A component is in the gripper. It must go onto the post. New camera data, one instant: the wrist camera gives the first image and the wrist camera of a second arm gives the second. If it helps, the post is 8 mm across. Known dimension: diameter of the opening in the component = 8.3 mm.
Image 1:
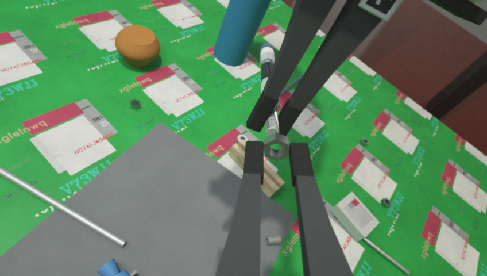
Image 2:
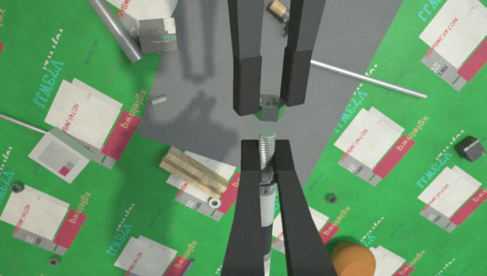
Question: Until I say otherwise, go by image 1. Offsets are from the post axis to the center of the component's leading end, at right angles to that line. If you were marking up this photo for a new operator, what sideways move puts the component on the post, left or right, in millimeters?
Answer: Left, 1.9 mm
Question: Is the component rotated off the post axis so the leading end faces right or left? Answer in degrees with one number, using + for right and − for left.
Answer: 4
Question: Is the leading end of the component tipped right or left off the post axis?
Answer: Right
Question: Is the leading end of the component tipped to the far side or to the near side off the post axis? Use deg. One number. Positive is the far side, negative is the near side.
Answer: 4
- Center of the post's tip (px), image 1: (272, 133)
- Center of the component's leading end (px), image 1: (276, 143)
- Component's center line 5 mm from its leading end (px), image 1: (276, 148)
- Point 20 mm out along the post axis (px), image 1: (274, 156)
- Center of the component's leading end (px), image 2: (267, 114)
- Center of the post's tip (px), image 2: (267, 132)
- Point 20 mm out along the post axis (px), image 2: (269, 94)
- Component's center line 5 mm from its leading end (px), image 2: (269, 104)
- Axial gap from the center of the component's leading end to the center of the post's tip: 11.3 mm
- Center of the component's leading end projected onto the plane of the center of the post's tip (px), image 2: (266, 135)
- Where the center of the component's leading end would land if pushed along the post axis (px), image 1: (275, 130)
